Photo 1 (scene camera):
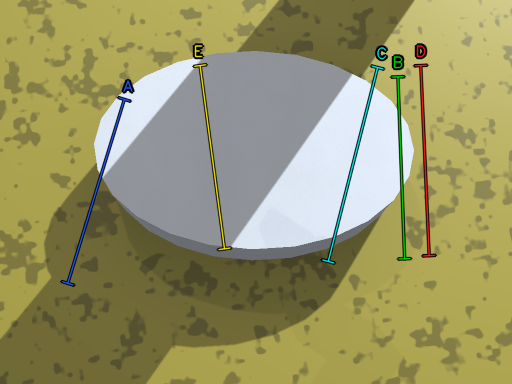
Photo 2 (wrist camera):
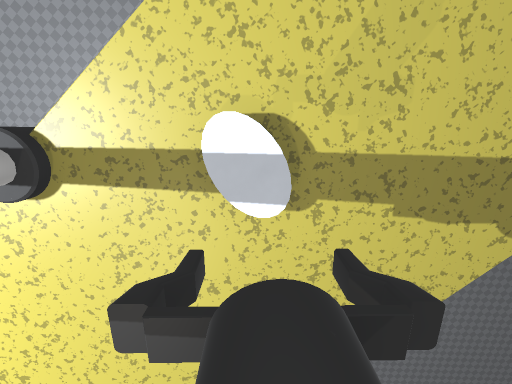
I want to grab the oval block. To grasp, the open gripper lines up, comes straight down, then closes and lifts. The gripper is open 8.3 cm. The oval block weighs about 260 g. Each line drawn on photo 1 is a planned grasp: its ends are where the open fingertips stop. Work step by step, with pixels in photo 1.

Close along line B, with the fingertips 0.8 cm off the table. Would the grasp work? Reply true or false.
Open fingertips: (404, 258) and (397, 76)
Way in: clear.
The fingers overlap it by 2.6 cm from their tips.
They meet a corner or a slope.
That's too steep for friction to hold.
Answer: false
